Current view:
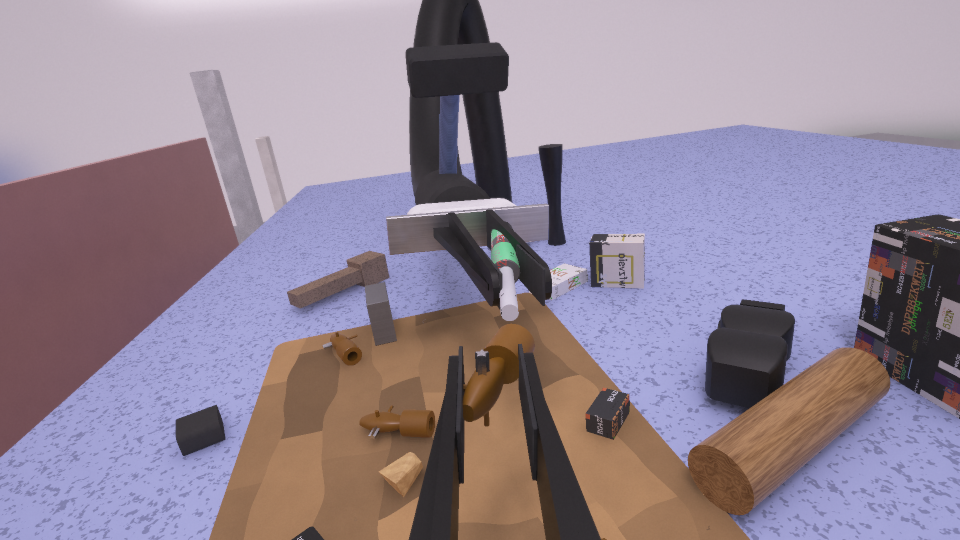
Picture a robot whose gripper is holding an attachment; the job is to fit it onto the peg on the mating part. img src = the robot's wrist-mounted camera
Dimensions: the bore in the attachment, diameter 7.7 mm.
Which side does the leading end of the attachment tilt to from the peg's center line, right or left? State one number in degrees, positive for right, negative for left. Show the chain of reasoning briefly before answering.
Leading end at (515, 341)
30 mm back along its center line: (484, 388)
If it were straight, that would be at (520, 387)
The difference has a component of 36.1 px left
At about 3.27 px/mm, that's 36.1 / 3.27 = 11.0 mm
Its back end leans asin(11.0 / 30) = 22° that way, so its leading end points right
So: +22
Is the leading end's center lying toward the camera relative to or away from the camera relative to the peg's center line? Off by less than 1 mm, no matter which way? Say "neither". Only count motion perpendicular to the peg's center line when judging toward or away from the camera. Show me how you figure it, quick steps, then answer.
Leading end at (515, 341), peg at (509, 312)
Gap along the axis ≈ 17.6 mm
Pushed straight on, it lands at (513, 321)
Its miss has a component of 8.6 px away from the camera
Scale that way ≈ 2.33 px/mm
Offset = 8.6 / 2.33 = 3.7 mm
So: Away
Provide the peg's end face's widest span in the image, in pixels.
18 px
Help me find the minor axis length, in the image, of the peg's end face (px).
17 px
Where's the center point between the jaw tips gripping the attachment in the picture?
(491, 367)
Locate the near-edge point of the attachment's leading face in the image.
(513, 323)
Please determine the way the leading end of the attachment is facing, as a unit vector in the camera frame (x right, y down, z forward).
[0.38, -0.35, 0.85]
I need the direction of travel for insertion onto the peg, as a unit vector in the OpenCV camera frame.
[0.02, -0.32, 0.95]
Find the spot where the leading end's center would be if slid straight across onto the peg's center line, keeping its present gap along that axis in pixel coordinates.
(511, 332)
